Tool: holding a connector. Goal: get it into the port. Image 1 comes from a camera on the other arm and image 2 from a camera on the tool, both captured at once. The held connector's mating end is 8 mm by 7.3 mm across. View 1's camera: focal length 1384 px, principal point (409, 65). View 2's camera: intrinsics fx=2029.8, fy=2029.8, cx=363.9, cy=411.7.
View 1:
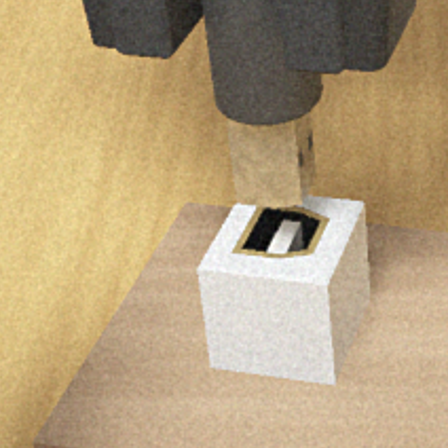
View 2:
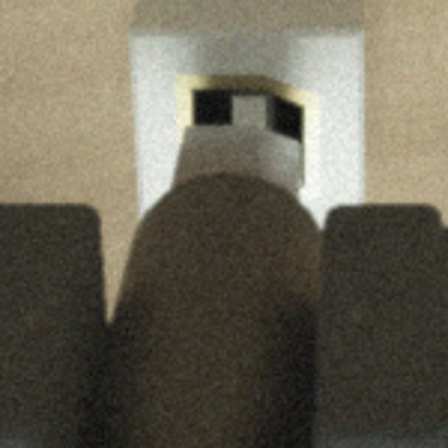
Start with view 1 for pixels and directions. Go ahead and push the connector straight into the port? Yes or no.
Yes. It's lined up and straight, so slide it straight in.
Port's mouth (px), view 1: (283, 231)
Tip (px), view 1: (278, 189)
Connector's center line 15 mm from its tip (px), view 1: (266, 75)
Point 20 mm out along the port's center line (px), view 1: (269, 84)
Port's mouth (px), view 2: (249, 146)
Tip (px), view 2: (244, 182)
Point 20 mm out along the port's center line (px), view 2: (232, 277)
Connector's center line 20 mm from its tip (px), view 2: (221, 324)
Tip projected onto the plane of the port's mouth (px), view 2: (248, 146)
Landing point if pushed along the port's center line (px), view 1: (283, 231)
